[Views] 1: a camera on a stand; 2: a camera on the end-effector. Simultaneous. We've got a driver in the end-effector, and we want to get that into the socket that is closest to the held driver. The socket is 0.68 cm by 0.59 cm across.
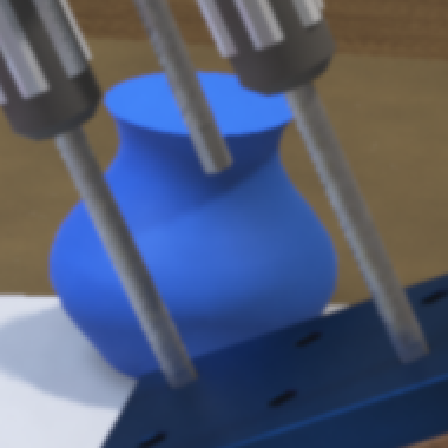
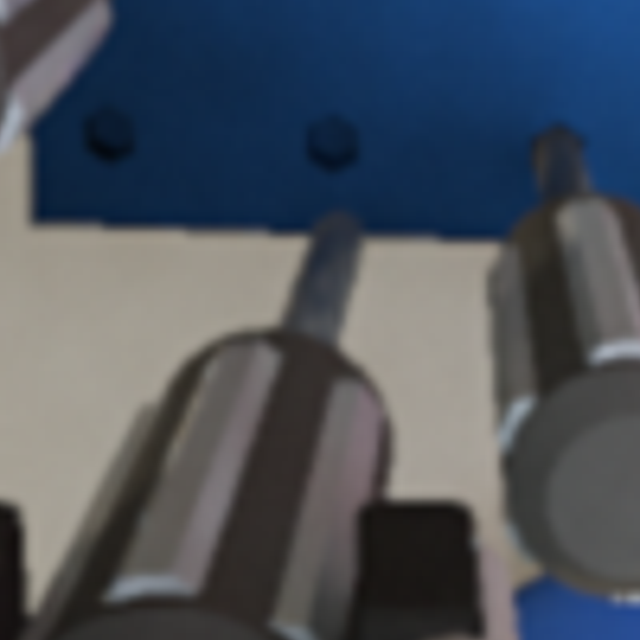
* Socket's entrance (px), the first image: (307, 338)
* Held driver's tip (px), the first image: (219, 168)
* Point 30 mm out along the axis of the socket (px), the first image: (248, 207)
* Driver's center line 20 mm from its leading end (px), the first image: (181, 76)
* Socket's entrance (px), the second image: (332, 144)
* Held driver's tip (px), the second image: (339, 235)
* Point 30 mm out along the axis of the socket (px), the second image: (320, 202)
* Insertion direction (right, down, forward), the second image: [0.02, -0.40, 0.92]
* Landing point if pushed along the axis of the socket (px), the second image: (353, 156)
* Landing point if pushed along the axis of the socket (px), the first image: (297, 339)

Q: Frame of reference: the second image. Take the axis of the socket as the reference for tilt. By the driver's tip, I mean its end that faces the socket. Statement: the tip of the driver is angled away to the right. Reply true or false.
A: true

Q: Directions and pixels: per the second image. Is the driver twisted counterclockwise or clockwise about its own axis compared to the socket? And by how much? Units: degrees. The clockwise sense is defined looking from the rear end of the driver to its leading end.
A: Unclear from this view: somewhere between 7° clockwise and 25° counterclockwise. A closer look or another angle would help.

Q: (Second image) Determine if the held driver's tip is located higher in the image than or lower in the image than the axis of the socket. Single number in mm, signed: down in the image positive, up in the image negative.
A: 1.4

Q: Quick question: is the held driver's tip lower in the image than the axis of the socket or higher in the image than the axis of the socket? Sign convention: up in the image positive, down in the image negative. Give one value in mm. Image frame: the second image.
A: -1.4
